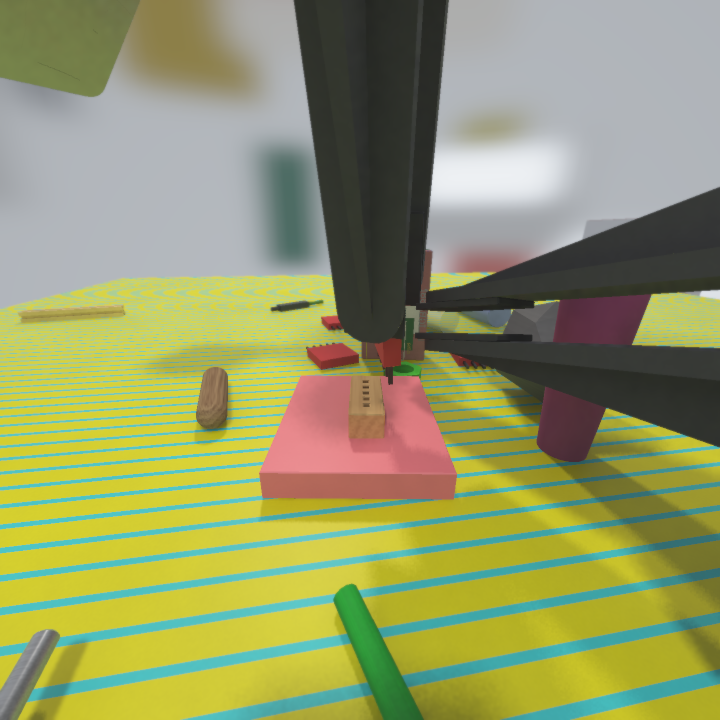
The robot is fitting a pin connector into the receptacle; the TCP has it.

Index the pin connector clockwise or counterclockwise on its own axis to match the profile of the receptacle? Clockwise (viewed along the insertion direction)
clockwise
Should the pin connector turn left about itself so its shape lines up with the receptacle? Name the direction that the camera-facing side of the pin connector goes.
yes
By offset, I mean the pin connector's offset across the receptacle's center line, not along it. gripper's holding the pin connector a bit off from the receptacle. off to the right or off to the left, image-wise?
to the right
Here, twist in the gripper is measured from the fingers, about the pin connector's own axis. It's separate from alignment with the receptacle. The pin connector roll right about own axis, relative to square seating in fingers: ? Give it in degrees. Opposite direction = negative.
27.1
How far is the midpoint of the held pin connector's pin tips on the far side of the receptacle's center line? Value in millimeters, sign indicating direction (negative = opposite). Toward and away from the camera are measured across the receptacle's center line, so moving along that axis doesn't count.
1.7
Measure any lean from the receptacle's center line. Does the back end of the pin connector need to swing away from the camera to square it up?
Yes
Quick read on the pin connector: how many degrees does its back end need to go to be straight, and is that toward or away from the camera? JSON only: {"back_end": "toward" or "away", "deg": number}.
{"back_end": "away", "deg": 10.4}
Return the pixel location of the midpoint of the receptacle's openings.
(366, 392)
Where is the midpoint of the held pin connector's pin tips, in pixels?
(384, 368)
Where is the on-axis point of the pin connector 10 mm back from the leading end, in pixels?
(384, 346)
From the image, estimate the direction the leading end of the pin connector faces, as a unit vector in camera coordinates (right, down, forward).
[0.05, 0.85, 0.52]
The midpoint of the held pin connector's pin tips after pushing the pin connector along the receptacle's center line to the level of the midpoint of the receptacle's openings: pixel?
(383, 391)
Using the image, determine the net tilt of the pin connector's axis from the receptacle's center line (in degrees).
10.7°
